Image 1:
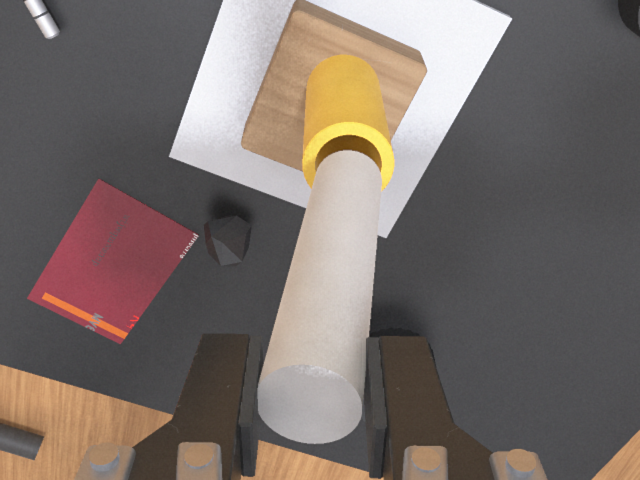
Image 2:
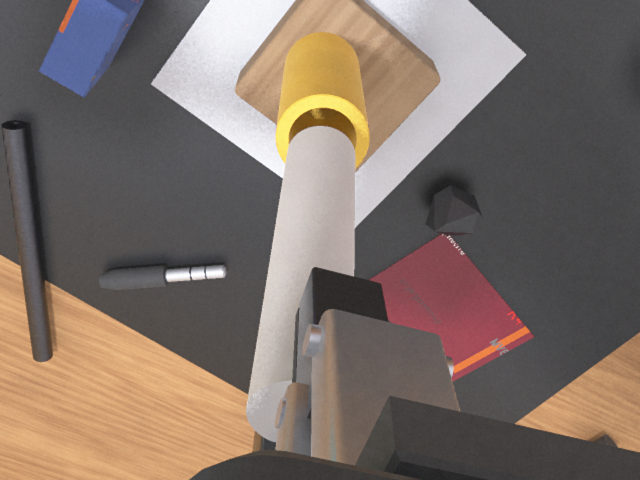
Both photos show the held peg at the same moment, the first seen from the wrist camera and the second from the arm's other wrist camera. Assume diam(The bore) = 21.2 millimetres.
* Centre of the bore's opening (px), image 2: (322,139)

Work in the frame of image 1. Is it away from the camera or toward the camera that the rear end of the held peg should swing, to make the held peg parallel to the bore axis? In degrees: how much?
Away, 1°
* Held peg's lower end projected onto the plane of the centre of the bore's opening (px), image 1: (347,164)
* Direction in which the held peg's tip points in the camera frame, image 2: [0.05, -0.62, 0.79]
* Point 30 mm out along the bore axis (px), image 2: (322,185)
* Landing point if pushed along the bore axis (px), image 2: (321,140)
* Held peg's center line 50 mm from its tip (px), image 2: (311,265)
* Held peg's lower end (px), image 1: (348,181)
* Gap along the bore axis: 11.3 mm
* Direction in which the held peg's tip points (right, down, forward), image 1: [0.12, -0.52, 0.85]

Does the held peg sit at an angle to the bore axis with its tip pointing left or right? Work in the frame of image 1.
Right

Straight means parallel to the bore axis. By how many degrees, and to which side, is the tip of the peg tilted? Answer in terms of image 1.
6° to the right
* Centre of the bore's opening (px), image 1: (348,165)
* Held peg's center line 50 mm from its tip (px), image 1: (331,274)
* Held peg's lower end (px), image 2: (321,156)

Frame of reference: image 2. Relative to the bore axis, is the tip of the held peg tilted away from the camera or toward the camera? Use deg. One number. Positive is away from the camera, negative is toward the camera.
-6

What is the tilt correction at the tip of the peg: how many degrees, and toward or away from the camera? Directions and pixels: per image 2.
6° away from the camera
